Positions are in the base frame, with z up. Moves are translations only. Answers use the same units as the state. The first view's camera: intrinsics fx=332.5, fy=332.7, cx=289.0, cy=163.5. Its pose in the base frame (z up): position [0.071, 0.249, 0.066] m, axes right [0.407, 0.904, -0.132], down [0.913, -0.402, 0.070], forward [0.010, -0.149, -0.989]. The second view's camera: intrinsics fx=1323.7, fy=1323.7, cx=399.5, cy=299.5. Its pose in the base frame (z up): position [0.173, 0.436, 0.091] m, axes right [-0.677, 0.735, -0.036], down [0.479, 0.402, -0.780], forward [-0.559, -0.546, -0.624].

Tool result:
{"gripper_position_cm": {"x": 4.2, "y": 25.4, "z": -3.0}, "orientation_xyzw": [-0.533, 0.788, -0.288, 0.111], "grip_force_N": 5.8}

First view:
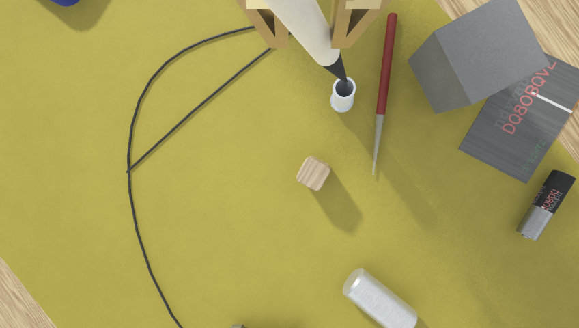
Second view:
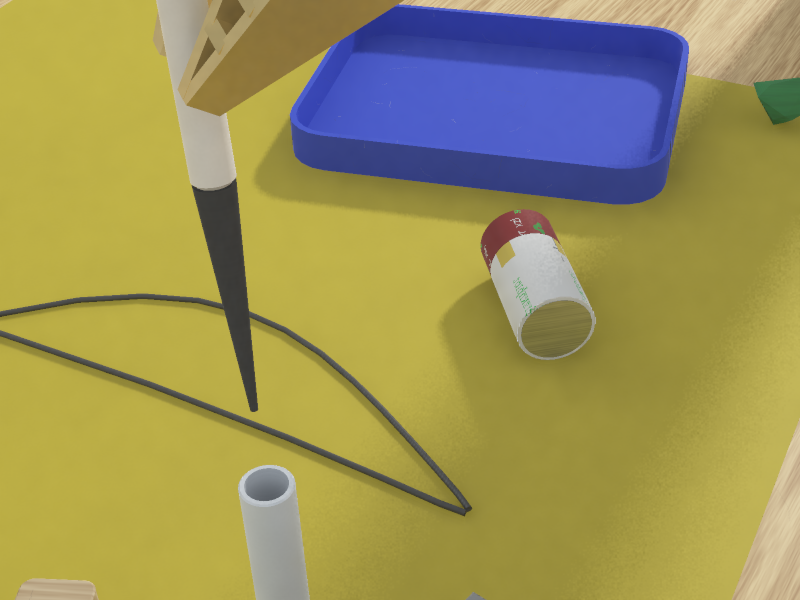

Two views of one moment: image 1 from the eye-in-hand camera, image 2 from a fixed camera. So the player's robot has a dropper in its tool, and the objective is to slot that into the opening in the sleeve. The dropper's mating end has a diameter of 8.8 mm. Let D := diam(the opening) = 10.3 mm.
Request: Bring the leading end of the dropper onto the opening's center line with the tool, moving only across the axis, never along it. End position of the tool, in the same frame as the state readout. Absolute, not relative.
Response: {"x": 4.2, "y": 25.4, "z": -3.0}
